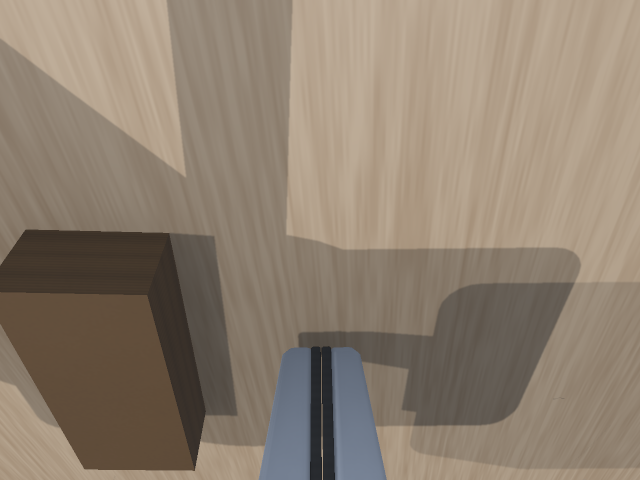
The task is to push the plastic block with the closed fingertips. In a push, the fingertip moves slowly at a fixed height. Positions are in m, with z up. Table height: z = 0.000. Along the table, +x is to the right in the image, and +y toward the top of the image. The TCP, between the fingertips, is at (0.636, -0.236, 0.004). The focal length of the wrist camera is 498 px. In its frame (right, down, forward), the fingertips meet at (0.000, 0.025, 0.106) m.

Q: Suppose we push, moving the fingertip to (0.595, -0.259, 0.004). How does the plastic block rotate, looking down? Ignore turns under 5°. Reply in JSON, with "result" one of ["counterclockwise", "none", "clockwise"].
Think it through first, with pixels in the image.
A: The push goes from (321, 355) to (152, 415).
In the image, it goes mostly left.
The center of mass is at (121, 366). Projected to the push's height, it's at (126, 352).
The push's line passes below the center of mass.
Pushing left, below the center of mass, turns it clockwise.
Answer: {"result": "clockwise"}

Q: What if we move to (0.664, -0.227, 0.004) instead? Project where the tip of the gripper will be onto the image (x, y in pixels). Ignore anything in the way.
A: (461, 326)

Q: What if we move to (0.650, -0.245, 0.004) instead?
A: (384, 380)

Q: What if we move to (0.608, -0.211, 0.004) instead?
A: (169, 271)

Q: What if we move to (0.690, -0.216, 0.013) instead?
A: (637, 330)

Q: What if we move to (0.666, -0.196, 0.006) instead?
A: (518, 210)
